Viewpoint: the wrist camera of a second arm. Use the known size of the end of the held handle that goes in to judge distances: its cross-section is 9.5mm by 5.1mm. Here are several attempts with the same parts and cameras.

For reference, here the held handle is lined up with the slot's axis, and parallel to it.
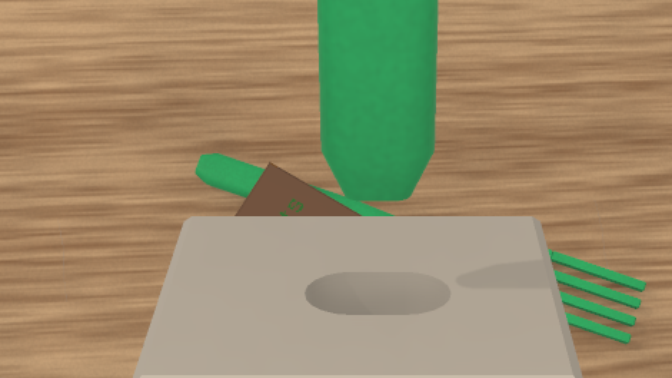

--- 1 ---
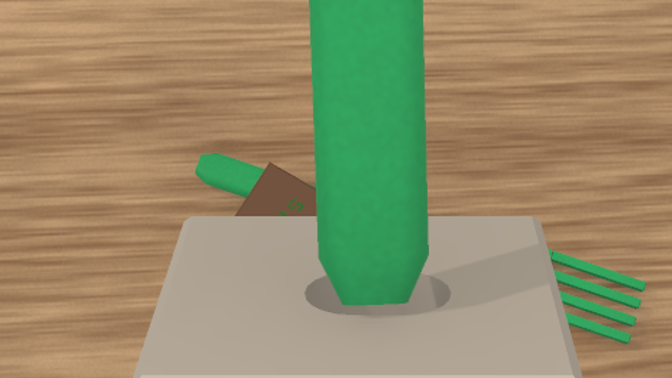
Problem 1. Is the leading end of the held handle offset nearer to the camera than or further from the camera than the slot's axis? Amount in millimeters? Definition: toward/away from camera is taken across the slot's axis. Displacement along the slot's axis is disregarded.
3.5 mm nearer
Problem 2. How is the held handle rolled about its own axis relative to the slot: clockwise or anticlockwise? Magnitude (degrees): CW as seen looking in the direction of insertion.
7.6° anticlockwise
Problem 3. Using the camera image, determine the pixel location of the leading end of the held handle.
(375, 303)
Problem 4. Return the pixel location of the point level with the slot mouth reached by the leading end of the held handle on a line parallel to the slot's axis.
(375, 311)
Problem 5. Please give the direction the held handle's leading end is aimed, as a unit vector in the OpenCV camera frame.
[0.03, 0.99, 0.16]

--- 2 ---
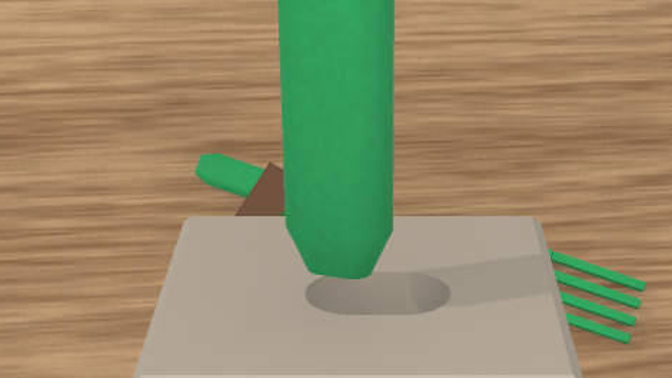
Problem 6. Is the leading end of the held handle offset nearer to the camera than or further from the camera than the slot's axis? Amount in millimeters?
1.5 mm nearer
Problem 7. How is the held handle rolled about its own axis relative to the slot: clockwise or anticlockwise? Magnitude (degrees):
21.0° clockwise
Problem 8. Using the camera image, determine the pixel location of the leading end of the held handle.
(339, 270)
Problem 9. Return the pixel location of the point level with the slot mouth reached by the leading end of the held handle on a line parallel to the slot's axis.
(340, 300)
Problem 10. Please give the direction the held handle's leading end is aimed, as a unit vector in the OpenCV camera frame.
[0.00, 0.89, 0.45]

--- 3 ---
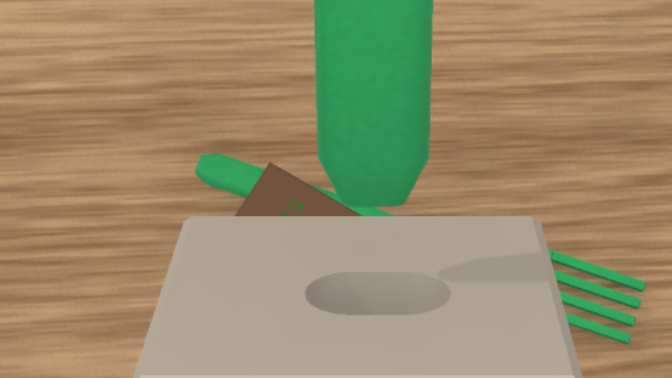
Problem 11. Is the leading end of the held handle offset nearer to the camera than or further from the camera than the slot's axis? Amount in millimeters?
1.6 mm further
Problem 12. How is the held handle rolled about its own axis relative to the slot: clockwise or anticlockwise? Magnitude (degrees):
0.0°
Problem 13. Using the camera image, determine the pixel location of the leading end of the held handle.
(373, 200)
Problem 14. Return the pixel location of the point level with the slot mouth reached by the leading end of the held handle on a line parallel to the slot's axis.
(373, 284)
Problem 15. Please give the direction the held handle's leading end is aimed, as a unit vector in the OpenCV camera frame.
[0.00, 0.86, 0.52]

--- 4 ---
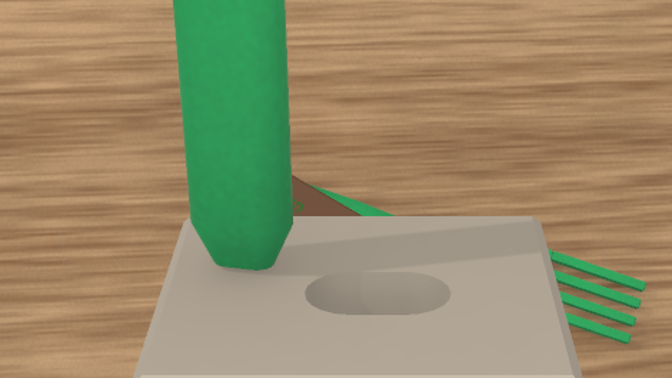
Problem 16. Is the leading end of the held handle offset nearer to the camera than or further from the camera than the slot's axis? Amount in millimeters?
6.0 mm further
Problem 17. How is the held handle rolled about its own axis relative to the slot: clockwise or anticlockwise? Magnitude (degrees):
14.4° clockwise
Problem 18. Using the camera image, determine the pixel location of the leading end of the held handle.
(244, 261)
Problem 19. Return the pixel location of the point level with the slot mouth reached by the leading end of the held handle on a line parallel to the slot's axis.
(244, 267)
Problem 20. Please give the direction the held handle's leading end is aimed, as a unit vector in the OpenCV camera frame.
[0.00, 0.86, 0.51]

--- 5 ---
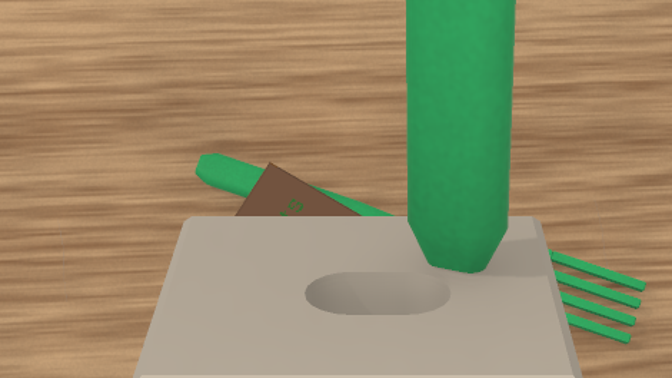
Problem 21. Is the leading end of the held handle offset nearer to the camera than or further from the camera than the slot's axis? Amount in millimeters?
5.8 mm further
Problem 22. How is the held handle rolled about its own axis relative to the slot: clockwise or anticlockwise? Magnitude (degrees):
27.6° clockwise
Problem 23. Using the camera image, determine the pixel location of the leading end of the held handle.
(456, 263)
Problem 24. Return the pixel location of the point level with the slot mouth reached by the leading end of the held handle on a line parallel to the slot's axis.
(456, 265)
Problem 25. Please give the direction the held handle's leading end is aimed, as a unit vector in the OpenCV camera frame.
[0.02, 0.86, 0.51]

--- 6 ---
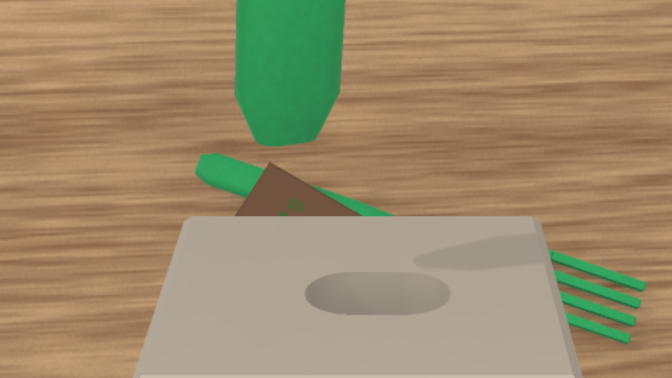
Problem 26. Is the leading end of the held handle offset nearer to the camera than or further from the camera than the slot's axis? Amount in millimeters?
4.2 mm further
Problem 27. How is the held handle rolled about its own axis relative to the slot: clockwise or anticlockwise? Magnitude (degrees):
34.0° anticlockwise
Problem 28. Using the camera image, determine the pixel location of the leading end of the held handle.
(285, 138)
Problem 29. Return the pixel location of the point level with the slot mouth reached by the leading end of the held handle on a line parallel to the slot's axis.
(291, 273)
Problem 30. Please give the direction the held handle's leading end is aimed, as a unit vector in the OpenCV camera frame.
[-0.08, 0.86, 0.51]

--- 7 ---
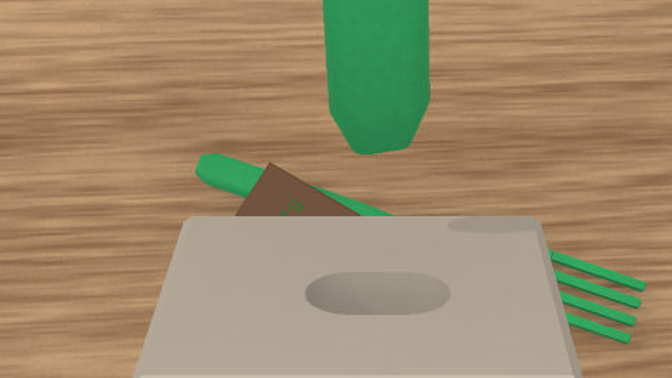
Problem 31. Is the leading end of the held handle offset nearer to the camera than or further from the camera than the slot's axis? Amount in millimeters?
12.9 mm further
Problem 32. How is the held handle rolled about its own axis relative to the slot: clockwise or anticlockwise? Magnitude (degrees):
16.9° anticlockwise
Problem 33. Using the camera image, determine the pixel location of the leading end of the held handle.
(381, 145)
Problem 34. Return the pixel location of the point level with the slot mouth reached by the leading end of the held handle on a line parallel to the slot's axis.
(381, 233)
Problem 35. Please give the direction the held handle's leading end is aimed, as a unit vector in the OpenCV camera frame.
[0.04, 0.81, 0.58]
